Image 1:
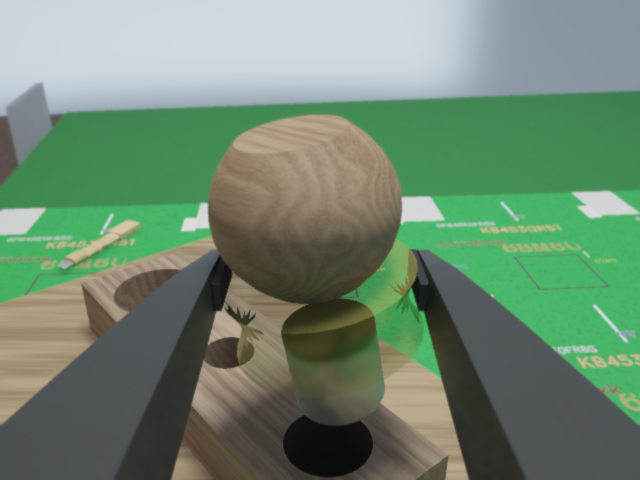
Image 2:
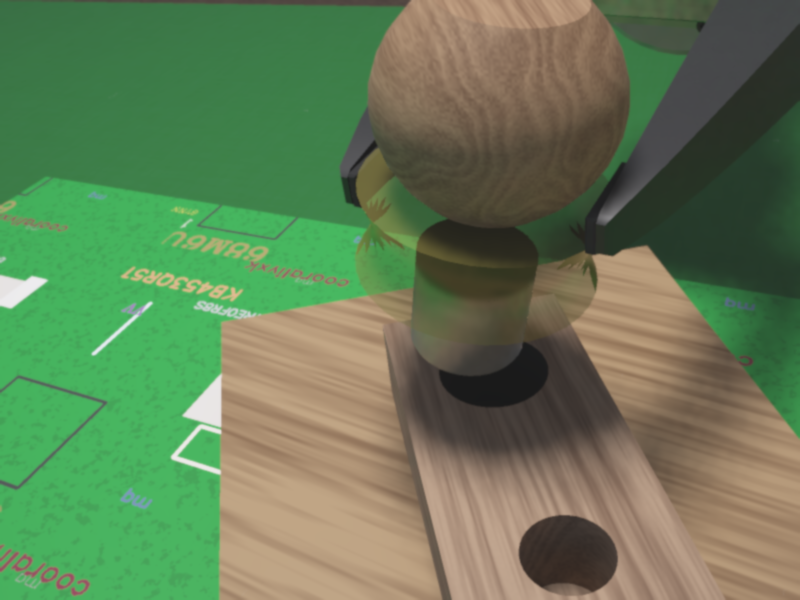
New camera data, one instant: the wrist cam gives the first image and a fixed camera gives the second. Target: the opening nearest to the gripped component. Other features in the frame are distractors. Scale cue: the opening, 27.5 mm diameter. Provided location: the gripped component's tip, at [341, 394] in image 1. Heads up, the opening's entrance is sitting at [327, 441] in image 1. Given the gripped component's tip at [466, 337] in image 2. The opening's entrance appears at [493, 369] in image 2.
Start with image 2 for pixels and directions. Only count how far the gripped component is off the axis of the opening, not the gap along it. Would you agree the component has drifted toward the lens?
Yes
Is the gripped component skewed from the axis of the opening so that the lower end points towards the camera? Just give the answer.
no
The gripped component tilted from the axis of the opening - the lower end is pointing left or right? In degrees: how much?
8 degrees left
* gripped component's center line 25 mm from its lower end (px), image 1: [328, 327]
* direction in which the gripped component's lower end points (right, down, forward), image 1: [0.16, 0.88, 0.44]
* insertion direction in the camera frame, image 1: [0.00, 0.90, 0.44]
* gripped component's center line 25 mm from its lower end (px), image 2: [476, 254]
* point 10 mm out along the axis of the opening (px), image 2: [491, 338]
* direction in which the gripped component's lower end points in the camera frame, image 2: [-0.04, 0.76, 0.65]
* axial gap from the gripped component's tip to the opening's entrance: 13.4 mm
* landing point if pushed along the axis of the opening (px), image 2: [469, 379]
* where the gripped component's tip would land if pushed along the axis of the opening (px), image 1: [340, 428]
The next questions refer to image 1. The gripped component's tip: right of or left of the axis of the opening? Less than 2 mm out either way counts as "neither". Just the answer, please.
right
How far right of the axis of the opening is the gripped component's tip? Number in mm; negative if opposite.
3.8
